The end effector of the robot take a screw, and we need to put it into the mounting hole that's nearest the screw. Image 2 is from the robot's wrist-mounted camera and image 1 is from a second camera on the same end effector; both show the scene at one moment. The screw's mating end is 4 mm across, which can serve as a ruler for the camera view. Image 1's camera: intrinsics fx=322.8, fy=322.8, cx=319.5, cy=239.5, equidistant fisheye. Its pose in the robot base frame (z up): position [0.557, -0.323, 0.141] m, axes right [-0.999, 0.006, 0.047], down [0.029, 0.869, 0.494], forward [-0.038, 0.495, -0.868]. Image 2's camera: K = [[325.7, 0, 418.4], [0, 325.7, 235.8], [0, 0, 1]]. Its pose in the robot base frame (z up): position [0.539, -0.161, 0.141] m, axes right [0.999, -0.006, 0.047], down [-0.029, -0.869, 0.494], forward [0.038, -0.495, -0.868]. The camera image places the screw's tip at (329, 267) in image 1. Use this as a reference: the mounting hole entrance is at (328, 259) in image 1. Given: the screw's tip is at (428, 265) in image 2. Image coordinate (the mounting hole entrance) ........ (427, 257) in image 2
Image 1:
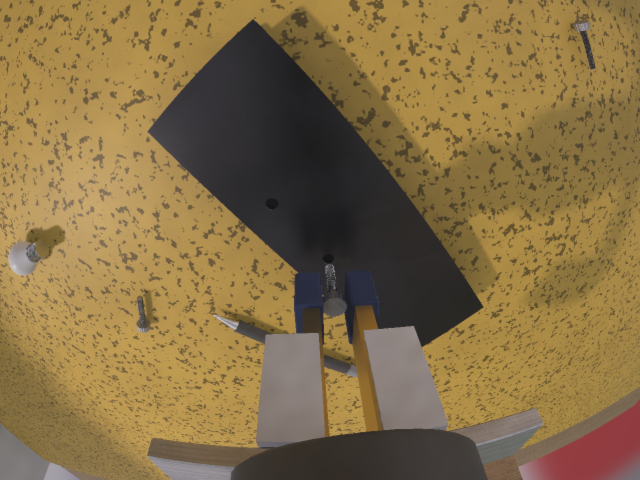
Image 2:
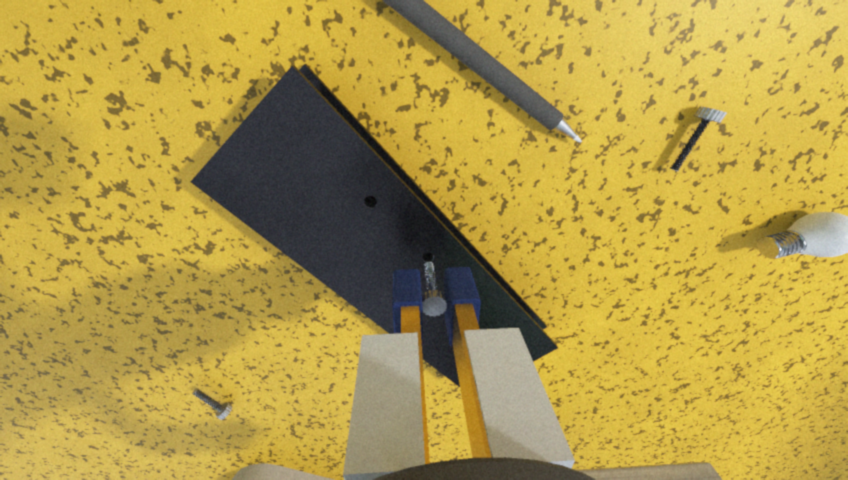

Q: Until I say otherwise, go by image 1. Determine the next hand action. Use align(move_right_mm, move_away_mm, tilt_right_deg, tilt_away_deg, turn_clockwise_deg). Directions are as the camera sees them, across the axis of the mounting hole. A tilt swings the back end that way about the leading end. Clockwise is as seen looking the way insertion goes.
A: align(0.0, -0.2, 0, 0, 0)
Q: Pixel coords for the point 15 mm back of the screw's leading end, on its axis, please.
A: (332, 288)
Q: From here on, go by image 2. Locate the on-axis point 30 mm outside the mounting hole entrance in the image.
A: (433, 301)
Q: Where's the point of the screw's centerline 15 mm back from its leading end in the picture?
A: (431, 286)
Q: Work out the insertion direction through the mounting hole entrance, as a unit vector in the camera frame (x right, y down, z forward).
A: [-0.05, -0.49, 0.87]
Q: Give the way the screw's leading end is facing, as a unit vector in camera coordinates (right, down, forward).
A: [-0.05, -0.49, 0.87]
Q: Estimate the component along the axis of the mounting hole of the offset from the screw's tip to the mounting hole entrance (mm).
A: 6
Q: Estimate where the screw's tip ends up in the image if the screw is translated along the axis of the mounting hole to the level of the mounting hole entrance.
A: (427, 257)
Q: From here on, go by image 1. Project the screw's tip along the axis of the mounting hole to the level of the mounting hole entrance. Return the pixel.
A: (328, 259)
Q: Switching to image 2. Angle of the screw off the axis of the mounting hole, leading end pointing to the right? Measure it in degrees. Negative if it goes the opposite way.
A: 0
